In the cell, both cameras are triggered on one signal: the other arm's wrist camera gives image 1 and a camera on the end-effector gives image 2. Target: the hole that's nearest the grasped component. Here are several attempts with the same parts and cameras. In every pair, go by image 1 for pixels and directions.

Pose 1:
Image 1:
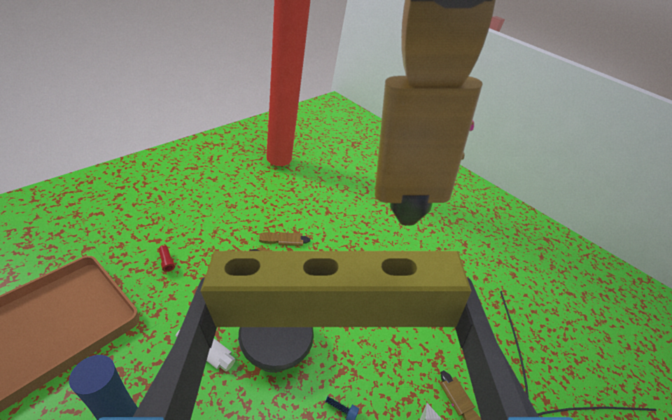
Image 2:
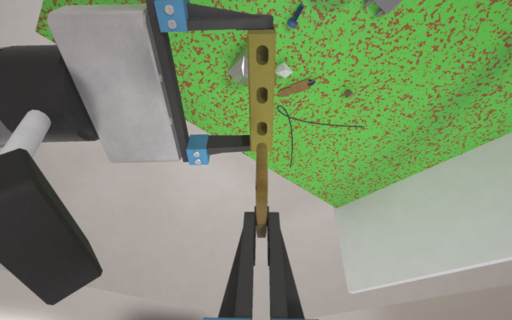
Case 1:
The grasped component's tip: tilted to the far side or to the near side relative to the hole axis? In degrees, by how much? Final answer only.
0°
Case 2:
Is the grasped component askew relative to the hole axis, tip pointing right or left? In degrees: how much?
0°
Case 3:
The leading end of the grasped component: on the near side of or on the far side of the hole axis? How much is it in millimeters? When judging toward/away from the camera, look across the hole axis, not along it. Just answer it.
0 mm
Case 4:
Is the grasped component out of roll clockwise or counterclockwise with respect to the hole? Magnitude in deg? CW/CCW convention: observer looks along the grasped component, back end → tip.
0°
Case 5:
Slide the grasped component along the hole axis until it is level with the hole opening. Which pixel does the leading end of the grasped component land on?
(399, 266)

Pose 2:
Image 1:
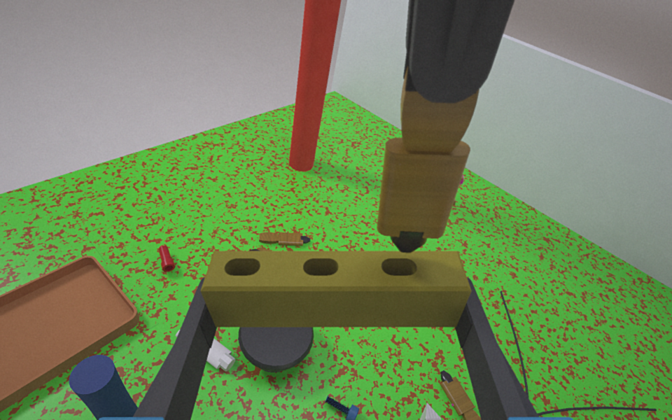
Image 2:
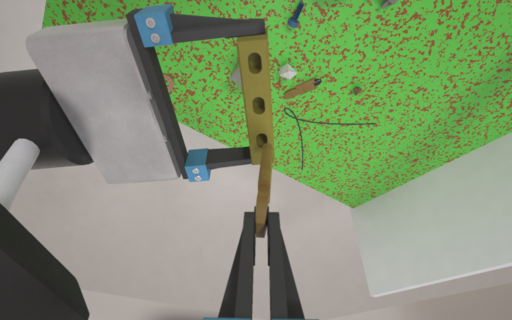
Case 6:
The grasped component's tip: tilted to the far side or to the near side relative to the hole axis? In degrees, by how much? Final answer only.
far side, 4°
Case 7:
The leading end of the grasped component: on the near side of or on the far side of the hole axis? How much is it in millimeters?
far side, 5 mm
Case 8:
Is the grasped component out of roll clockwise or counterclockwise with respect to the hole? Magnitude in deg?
clockwise, 4°
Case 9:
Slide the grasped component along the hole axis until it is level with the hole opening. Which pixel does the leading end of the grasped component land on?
(404, 257)
